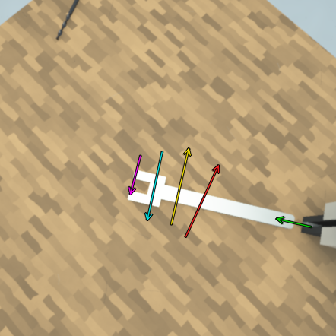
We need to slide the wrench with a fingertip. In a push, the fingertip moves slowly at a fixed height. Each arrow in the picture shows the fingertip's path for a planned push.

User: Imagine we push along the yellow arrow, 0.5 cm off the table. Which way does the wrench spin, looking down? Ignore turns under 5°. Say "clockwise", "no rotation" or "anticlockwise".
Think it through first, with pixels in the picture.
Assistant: The push goes from (171, 224) to (188, 148).
In the picture, it goes mostly up.
The center of mass is at (204, 201).
The push's line passes left of the center of mass.
Pushing up, left of the center of mass, turns it clockwise.
Answer: clockwise
